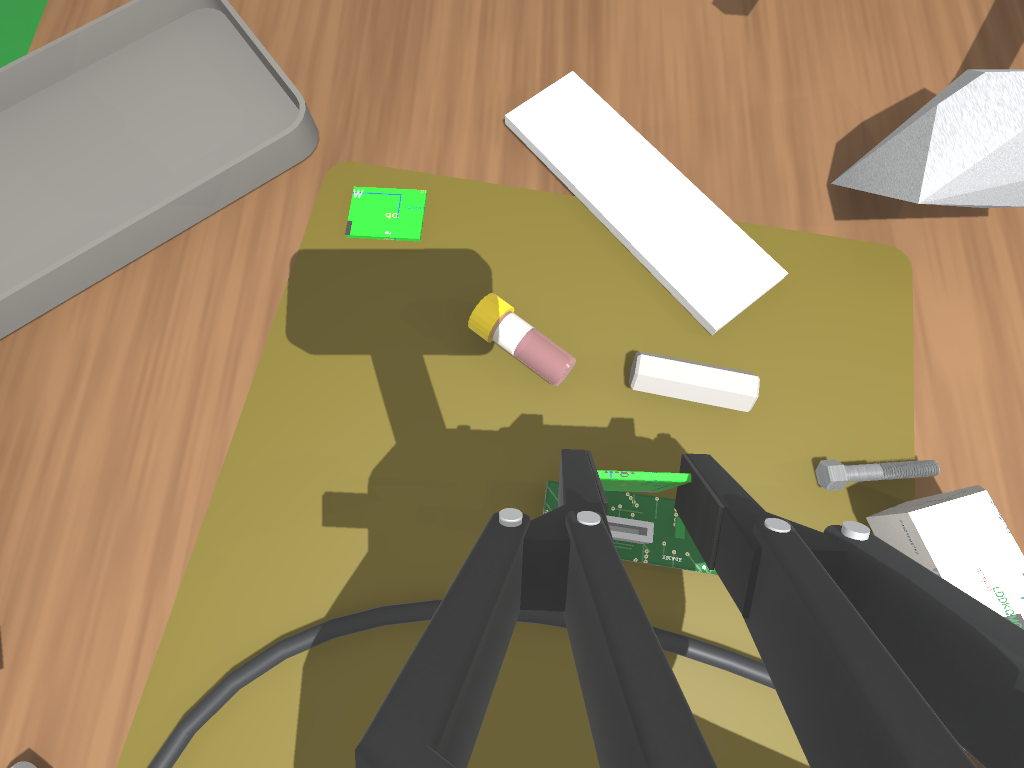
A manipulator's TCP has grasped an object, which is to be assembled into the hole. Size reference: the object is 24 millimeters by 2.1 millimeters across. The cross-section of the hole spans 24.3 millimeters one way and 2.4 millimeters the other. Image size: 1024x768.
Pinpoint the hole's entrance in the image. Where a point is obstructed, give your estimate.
(607, 525)
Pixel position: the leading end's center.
(617, 487)
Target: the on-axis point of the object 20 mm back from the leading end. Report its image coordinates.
(632, 480)
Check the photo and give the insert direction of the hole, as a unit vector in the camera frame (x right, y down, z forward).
[0.03, 0.29, 0.96]
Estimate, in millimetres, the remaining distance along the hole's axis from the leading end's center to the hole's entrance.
Can't tell exactly when looking along the axis: probably 0 to 13 mm. A look from the side would help.
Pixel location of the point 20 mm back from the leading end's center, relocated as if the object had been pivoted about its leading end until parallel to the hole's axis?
(629, 478)
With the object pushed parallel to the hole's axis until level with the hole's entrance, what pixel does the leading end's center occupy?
(613, 490)
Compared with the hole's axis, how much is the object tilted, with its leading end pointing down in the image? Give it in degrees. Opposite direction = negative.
-1.5
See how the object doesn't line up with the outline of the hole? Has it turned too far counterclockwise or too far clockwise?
counterclockwise
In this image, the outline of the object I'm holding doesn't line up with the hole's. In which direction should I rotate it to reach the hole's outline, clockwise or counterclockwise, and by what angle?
Clockwise, 6.5°.
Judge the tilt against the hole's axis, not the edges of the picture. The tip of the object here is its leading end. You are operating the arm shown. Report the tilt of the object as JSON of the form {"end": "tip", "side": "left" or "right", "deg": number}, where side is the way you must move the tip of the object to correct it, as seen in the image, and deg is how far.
{"end": "tip", "side": "right", "deg": 1.7}
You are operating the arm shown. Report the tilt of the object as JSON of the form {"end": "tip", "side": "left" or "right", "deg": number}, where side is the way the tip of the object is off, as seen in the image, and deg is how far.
{"end": "tip", "side": "left", "deg": 1.7}
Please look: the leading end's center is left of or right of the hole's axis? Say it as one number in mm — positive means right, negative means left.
2.3
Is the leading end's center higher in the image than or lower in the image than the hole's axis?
higher
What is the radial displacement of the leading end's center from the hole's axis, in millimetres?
11.2
